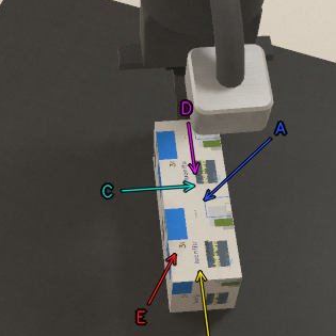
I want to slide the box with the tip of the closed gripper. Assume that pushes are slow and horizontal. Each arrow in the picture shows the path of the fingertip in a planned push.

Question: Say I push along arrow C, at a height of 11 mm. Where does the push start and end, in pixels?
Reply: From (121, 190) to (193, 186)

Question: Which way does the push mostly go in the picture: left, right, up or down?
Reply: right

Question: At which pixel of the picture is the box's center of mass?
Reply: (193, 213)

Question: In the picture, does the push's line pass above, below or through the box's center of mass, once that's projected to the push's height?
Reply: Above it

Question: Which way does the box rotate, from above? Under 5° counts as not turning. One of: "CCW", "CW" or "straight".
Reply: CW
